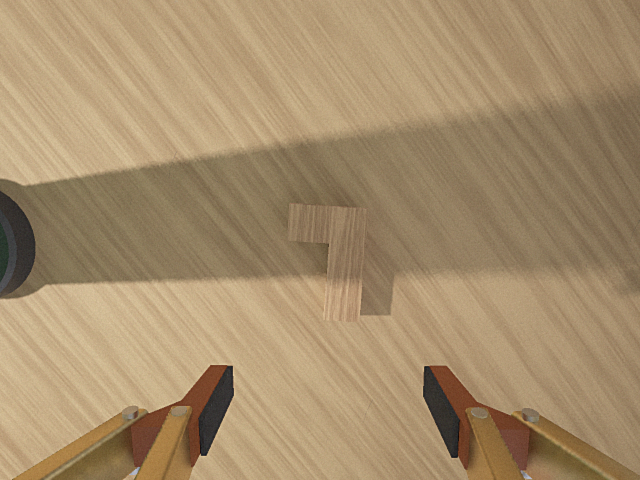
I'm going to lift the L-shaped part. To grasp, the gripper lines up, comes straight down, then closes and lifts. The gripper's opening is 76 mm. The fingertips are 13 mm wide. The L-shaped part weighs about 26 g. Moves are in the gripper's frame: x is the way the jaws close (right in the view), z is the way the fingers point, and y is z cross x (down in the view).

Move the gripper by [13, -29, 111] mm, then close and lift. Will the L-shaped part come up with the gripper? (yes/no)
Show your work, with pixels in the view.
Open fingertips: [292, 257] and [401, 256]
Their height above the table: 20 mm
Way in: clear.
Between the pads: nothing. They close 5 mm short of it.
Answer: no

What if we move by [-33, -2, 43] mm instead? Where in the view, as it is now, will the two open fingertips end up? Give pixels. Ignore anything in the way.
[190, 333] and [336, 333]

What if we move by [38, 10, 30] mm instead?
[328, 367] and [485, 368]

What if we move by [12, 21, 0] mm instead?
[263, 427] and [450, 428]

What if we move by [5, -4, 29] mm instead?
[259, 341] and [417, 341]

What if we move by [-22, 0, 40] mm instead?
[211, 339] and [358, 339]

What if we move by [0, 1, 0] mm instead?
[233, 382] and [423, 383]

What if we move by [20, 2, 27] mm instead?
[289, 354] and [450, 355]
